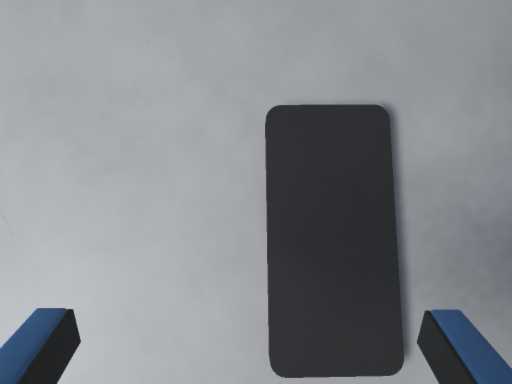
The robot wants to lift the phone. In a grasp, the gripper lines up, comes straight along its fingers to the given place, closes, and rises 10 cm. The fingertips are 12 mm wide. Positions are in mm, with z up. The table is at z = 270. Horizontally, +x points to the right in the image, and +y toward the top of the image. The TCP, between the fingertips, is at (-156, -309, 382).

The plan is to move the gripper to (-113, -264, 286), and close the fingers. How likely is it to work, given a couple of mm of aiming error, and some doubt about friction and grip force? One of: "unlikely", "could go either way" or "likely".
unlikely

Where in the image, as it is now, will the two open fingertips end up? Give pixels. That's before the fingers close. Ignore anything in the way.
(237, 201) and (409, 203)

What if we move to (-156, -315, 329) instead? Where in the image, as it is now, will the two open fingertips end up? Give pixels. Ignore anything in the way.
(136, 308) and (363, 309)

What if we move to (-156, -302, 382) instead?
(79, 301) and (418, 303)

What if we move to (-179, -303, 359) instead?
(46, 292) and (326, 293)

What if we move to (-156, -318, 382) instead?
(75, 358) and (421, 359)

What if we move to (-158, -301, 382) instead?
(73, 296) and (412, 298)

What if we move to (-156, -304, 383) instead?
(74, 309) and (420, 311)
